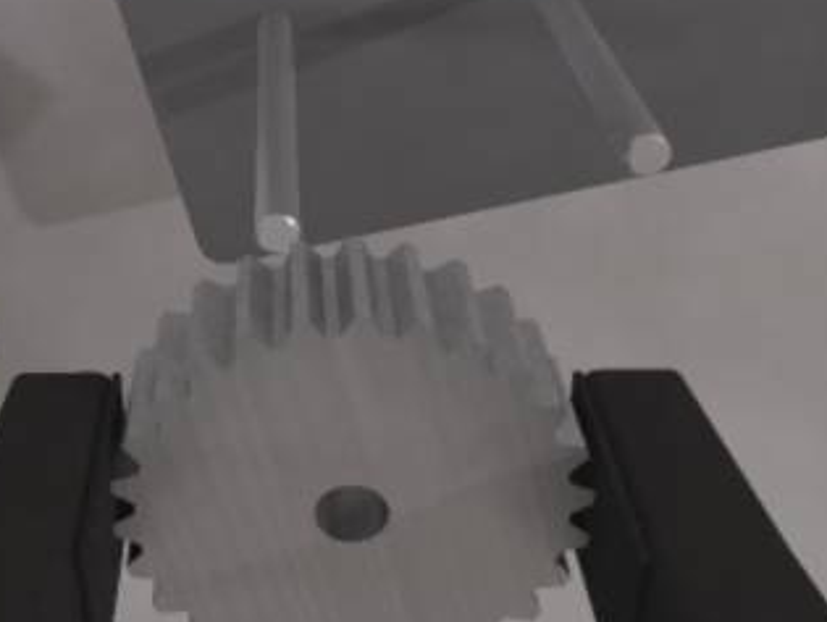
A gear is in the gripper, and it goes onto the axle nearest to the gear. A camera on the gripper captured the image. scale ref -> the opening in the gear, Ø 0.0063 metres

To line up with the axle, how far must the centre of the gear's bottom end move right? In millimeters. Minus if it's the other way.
-6.1
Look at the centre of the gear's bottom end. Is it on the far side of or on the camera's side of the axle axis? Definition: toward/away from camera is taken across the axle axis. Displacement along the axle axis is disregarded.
camera's side
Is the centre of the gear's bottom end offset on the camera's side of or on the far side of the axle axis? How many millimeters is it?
camera's side, 4.9 mm
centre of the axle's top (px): (277, 235)
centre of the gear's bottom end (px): (344, 420)
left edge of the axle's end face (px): (258, 236)
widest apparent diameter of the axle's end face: 38 px
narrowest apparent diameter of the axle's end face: 32 px
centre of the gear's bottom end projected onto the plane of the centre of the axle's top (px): (325, 200)
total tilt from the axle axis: 0°
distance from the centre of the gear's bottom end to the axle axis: 7.9 mm
